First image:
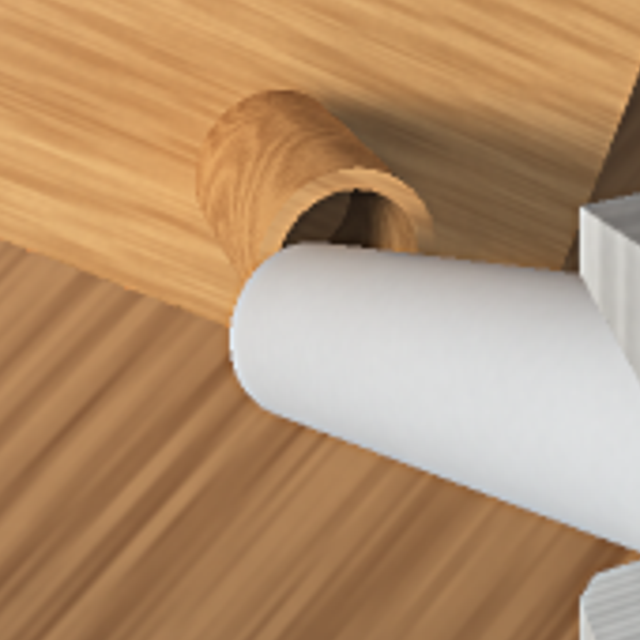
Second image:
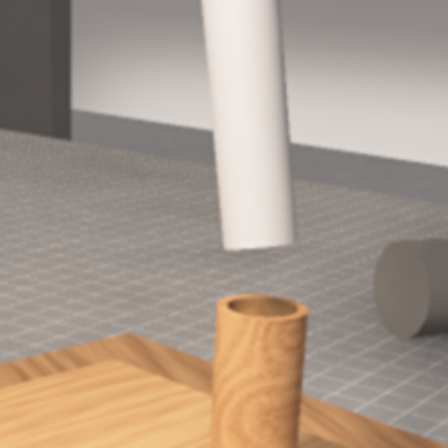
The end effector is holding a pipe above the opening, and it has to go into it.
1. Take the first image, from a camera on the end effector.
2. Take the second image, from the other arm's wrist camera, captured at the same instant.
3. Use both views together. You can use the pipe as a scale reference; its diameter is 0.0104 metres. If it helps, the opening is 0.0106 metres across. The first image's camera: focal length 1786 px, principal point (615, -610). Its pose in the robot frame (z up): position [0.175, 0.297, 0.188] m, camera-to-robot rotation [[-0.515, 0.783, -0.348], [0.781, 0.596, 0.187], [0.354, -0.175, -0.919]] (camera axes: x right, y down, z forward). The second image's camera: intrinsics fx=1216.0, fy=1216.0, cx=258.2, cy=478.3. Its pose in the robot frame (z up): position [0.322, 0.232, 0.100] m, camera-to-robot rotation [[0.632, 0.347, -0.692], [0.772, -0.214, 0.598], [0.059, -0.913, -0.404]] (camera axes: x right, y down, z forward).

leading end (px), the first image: (306, 328)
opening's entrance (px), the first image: (348, 266)
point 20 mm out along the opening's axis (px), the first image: (418, 355)
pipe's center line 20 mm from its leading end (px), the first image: (420, 356)
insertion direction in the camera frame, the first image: [-0.35, 0.18, 0.92]
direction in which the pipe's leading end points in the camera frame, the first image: [-0.47, 0.35, 0.81]
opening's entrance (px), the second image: (262, 307)
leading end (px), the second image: (261, 245)
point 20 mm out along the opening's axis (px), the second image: (271, 168)
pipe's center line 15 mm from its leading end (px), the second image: (251, 134)
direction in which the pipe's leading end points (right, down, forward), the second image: [0.08, 0.97, 0.23]
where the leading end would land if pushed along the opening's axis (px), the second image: (256, 316)
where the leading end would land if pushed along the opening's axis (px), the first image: (278, 284)
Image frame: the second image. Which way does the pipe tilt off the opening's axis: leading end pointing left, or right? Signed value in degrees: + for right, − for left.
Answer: 8
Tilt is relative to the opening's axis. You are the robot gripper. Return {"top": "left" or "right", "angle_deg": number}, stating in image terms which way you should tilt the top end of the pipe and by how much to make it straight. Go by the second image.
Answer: {"top": "right", "angle_deg": 8}
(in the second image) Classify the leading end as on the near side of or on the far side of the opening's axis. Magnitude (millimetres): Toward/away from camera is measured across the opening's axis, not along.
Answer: 5.1 mm to the near side
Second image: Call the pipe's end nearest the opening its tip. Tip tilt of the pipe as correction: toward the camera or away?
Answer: As correction, the tip should be tilted 10° away from the camera.
